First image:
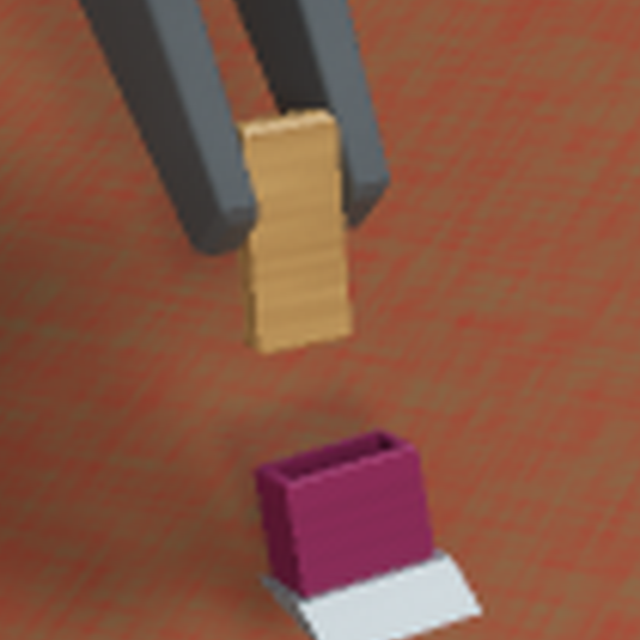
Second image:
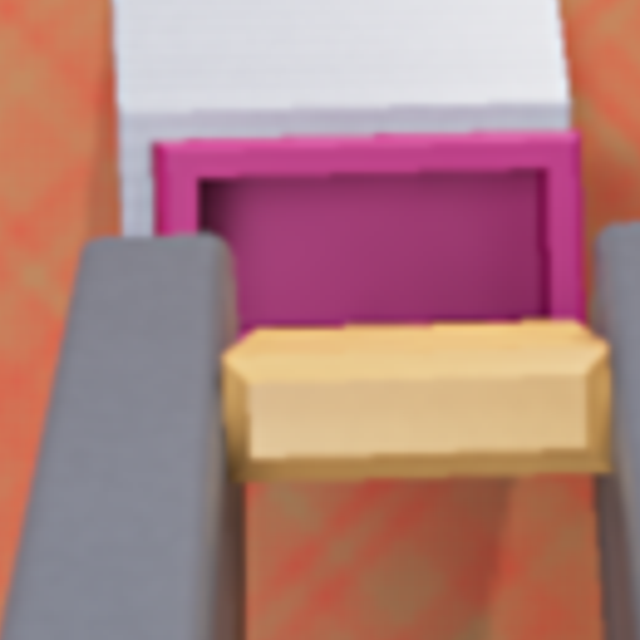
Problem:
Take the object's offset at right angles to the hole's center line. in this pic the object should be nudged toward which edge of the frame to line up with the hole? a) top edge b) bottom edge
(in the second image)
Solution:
a
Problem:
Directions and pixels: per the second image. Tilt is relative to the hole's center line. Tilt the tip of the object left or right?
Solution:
Left
